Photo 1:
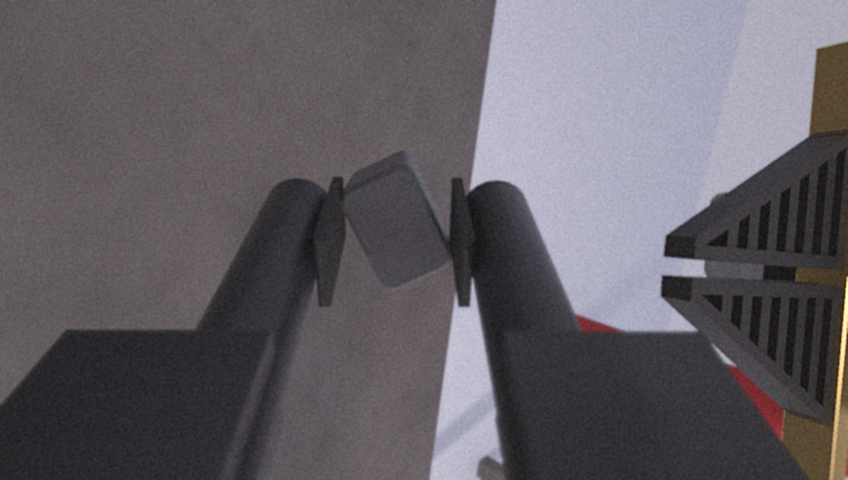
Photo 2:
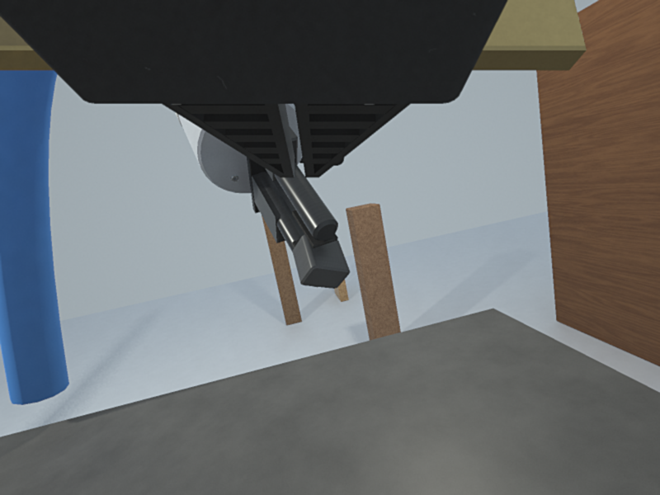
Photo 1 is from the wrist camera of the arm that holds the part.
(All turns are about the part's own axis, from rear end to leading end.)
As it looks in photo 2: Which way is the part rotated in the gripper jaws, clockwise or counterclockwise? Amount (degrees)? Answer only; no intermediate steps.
clockwise, 26 deg
